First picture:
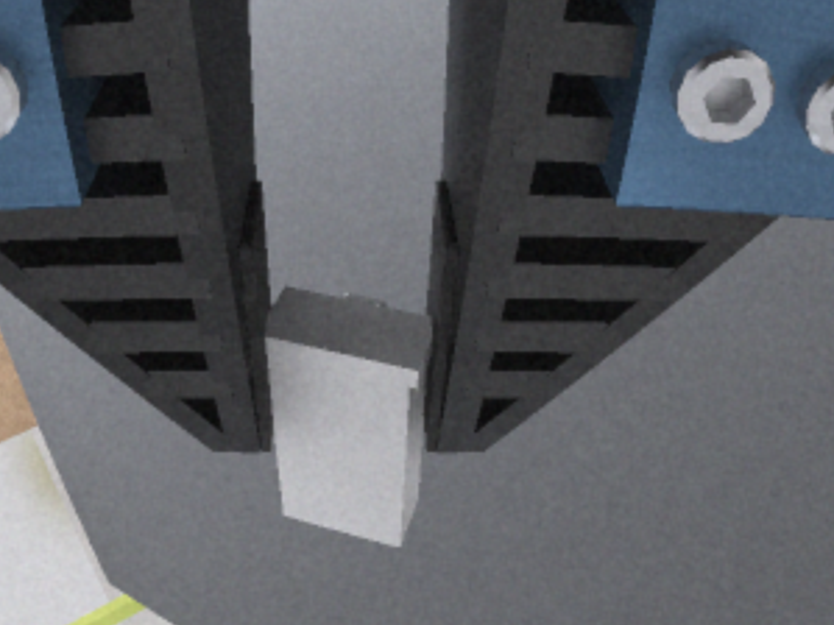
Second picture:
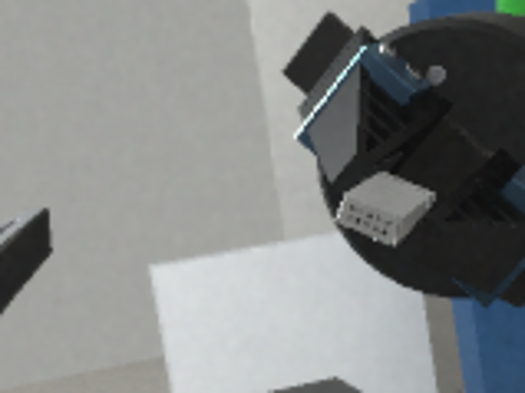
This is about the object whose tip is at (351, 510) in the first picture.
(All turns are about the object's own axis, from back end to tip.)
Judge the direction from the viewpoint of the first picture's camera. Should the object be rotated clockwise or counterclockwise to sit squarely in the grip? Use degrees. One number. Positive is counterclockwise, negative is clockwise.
19

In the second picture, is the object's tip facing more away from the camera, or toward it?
Toward

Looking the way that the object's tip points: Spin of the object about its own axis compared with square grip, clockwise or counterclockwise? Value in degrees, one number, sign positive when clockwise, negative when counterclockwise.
19

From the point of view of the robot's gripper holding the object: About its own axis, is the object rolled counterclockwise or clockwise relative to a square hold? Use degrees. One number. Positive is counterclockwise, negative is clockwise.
-19

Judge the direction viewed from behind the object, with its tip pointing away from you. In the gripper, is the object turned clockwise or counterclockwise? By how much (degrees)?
19° clockwise
